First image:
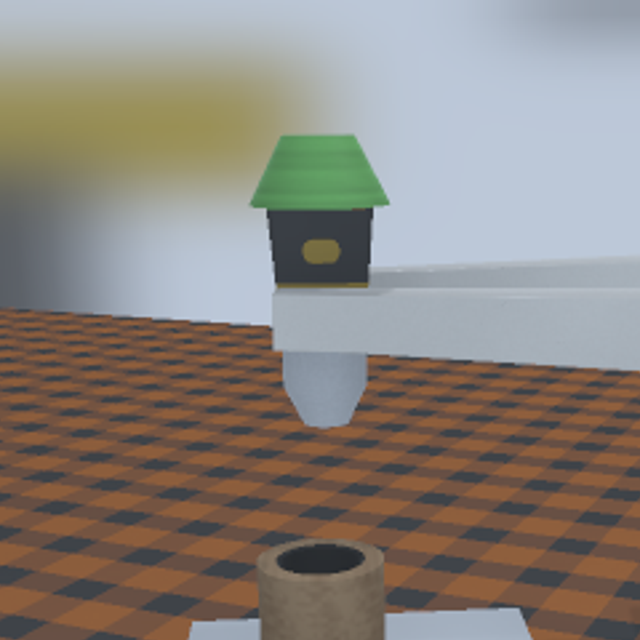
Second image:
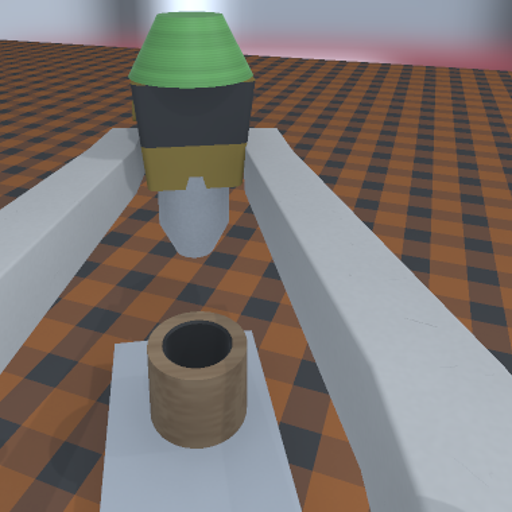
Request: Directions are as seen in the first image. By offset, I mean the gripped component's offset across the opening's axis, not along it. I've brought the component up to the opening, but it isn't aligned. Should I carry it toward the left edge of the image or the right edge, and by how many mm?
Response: The left edge, 2 mm

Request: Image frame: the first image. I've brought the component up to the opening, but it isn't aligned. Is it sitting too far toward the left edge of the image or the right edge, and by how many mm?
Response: The right edge, 2 mm
